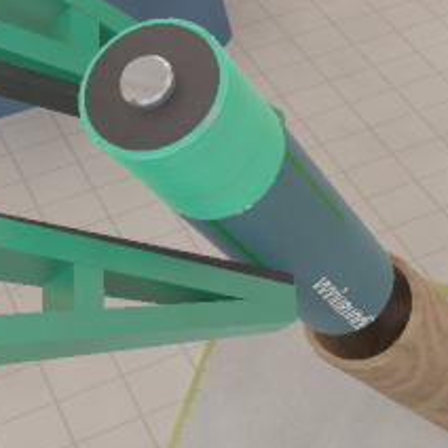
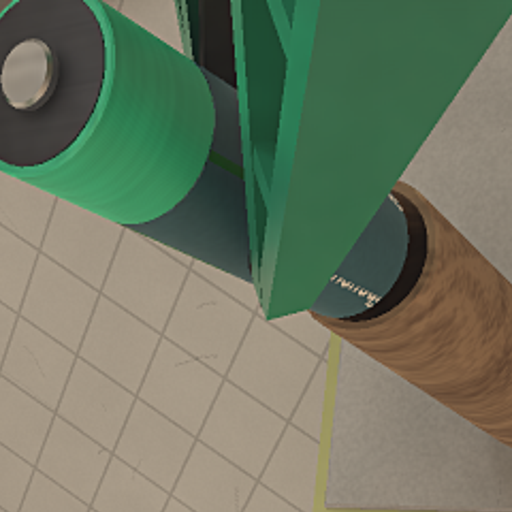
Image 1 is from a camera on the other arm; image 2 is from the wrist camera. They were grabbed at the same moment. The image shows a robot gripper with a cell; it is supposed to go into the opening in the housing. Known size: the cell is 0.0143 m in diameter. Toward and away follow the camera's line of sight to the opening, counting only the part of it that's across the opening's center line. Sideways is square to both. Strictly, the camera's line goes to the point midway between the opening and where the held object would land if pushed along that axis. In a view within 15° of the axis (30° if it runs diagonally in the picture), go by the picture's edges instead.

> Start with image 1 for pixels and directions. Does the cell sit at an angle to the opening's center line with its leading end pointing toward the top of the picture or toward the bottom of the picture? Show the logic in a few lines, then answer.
Leading end at (341, 283)
50 mm back along its center line: (151, 85)
If it were straight, that would be at (110, 112)
The difference has a component of 23.4 px toward the top of the picture
At about 10.23 px/mm, that's 23.4 / 10.23 = 2.3 mm
Its back end leans asin(2.3 / 50) = 3° that way, so its leading end points toward the bottom of the picture
Answer: Down
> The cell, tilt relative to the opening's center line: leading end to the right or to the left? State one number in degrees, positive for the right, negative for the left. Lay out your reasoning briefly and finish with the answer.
Leading end at (341, 283)
50 mm back along its center line: (151, 85)
If it were straight, that would be at (110, 112)
The difference has a component of 37.2 px to the right
At about 10.02 px/mm, that's 37.2 / 10.02 = 3.7 mm
Its back end leans asin(3.7 / 50) = 4° that way, so its leading end points to the left
Answer: -4
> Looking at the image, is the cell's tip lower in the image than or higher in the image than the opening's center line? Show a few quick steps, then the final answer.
Leading end at (341, 283), opening at (360, 307)
Gap along the axis ≈ 5.6 mm
Pushed straight in, it lands at (359, 296)
Its miss has a component of 11.0 px toward the top of the picture
Scale that way ≈ 7.12 px/mm
Offset = 11.0 / 7.12 = 1.5 mm
Answer: Higher
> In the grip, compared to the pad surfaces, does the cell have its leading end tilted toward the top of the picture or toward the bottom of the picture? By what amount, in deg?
2 deg down
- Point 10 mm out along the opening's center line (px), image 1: (328, 284)
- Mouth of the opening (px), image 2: (363, 254)
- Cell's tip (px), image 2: (347, 249)
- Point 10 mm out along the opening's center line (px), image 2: (325, 223)
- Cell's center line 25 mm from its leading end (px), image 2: (218, 178)
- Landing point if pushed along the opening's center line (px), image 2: (368, 266)
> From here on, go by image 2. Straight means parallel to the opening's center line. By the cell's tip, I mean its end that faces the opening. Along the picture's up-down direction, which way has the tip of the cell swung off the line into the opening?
Upward
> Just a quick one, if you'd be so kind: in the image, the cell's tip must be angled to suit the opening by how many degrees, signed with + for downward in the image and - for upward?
+5°
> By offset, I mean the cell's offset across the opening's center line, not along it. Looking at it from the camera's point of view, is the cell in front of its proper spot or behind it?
front
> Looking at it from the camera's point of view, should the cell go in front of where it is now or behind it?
behind
